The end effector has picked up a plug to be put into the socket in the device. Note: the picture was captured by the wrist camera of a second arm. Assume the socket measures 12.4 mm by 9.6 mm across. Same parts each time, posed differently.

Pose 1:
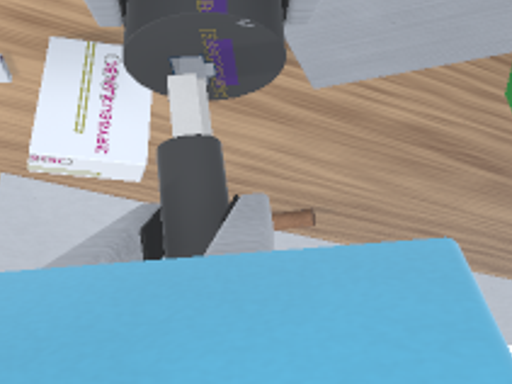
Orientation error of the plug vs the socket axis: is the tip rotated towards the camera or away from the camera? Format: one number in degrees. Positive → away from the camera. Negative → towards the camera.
-7
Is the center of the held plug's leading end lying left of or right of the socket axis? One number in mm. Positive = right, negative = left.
-1.9
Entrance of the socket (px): (189, 71)

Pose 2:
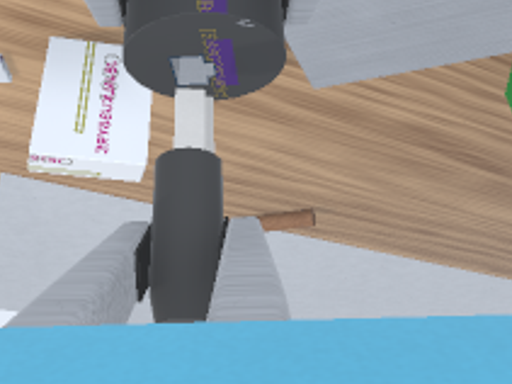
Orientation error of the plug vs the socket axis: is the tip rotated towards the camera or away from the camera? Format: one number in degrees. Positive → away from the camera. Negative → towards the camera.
0
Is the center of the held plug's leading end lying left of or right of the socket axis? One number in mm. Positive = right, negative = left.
0.0
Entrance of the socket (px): (189, 71)

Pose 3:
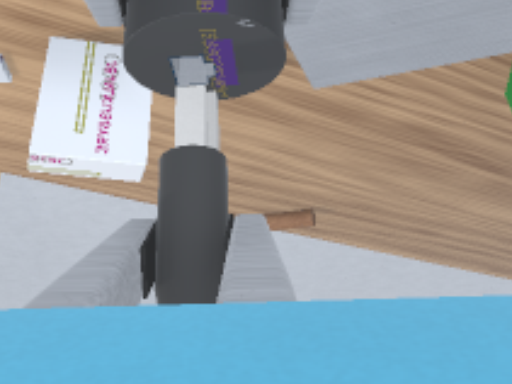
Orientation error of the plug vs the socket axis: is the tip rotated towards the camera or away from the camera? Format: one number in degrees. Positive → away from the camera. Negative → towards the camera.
-1
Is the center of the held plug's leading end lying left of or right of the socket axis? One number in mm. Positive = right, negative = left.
1.0
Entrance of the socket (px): (189, 71)

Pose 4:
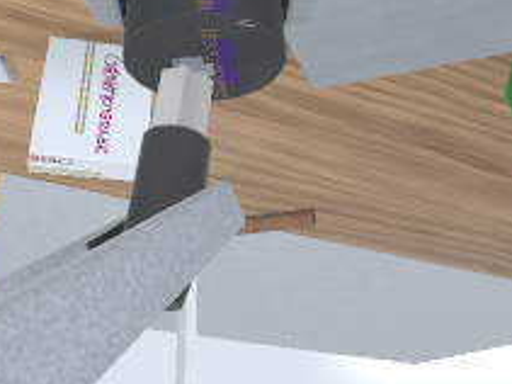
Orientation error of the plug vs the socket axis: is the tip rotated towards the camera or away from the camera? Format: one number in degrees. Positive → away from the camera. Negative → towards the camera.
-1
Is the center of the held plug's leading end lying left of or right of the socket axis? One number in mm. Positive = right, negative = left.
-0.5
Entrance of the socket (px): (189, 71)

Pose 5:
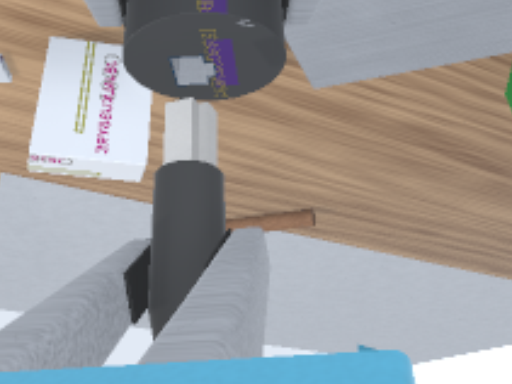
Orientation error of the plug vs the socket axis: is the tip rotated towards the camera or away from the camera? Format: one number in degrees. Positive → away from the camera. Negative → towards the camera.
0
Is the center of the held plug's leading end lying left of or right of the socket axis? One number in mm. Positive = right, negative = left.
0.2
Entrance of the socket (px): (189, 71)

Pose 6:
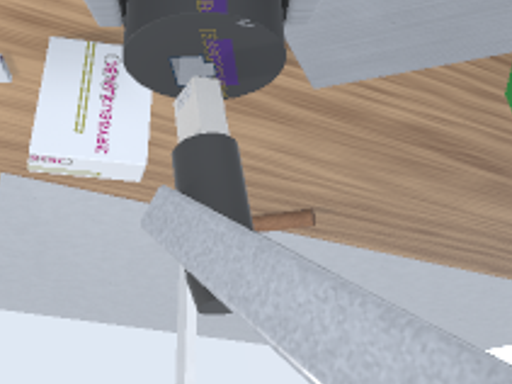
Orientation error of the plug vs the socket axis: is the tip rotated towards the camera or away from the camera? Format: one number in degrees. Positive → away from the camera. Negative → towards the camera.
1
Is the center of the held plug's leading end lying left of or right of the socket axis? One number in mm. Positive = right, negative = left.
1.5
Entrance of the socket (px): (189, 71)

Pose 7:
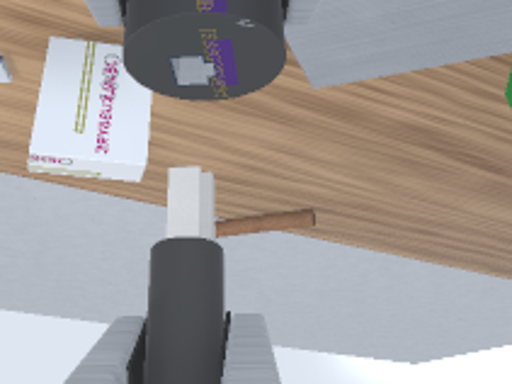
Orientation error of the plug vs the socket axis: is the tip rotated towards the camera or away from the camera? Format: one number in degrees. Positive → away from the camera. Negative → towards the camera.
0
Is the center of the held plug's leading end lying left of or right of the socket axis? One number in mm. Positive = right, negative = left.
0.0
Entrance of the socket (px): (189, 71)

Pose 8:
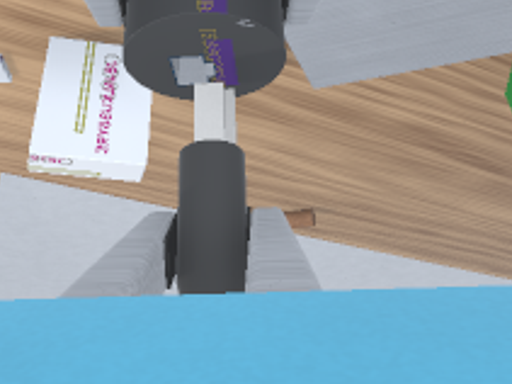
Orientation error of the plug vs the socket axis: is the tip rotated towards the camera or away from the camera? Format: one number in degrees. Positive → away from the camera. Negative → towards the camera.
0
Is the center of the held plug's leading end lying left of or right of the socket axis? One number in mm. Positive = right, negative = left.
5.2
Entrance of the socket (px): (189, 71)
